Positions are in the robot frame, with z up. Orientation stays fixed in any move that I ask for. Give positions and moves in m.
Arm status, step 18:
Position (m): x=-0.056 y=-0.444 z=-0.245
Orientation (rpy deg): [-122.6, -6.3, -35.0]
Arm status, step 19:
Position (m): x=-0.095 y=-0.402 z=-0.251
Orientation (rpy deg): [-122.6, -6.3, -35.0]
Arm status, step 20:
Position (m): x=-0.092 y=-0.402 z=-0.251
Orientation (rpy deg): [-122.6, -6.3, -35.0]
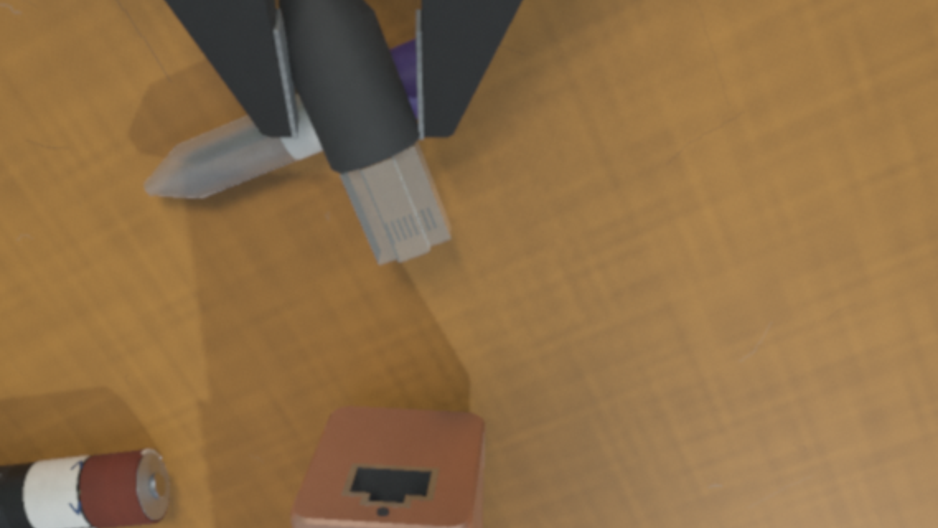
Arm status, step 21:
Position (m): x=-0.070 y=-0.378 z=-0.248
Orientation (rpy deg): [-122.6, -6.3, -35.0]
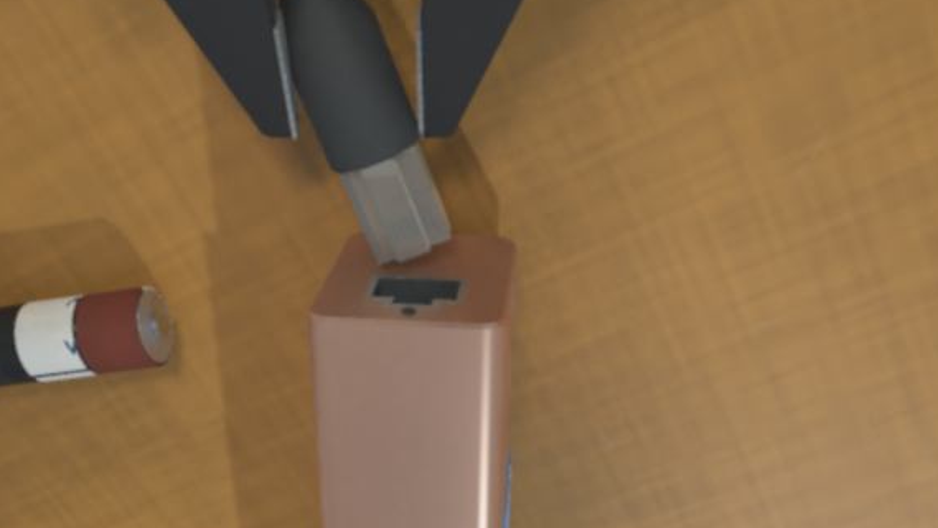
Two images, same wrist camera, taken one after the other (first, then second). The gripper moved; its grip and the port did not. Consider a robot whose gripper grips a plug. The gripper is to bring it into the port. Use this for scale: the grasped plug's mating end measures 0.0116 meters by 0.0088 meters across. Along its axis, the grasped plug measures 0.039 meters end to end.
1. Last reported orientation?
[-122.6, -6.3, -35.0]

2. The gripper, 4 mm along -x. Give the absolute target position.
x=-0.074 y=-0.378 z=-0.248

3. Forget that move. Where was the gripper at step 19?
x=-0.095 y=-0.402 z=-0.251
